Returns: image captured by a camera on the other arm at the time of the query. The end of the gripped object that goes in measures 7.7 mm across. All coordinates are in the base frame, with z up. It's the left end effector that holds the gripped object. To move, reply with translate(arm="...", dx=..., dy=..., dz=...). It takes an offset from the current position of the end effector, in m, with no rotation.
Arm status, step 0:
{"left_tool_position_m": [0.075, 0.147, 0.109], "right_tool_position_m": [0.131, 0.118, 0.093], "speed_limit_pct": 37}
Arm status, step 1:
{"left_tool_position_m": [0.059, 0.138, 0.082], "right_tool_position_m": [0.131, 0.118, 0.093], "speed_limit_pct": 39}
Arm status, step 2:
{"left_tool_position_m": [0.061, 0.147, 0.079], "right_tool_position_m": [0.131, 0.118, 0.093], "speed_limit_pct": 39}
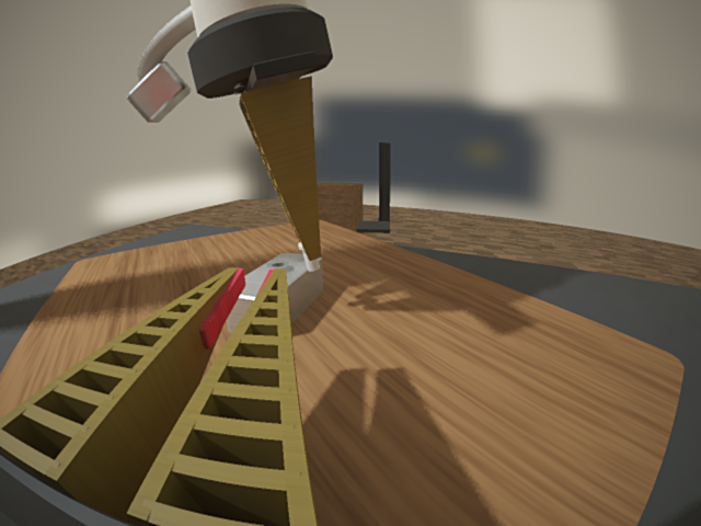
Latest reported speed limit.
39%

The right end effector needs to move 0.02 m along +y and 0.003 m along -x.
translate(arm="right", dx=-0.003, dy=0.020, dz=0.000)

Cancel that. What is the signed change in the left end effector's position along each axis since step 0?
[-0.014, 0.000, -0.030]
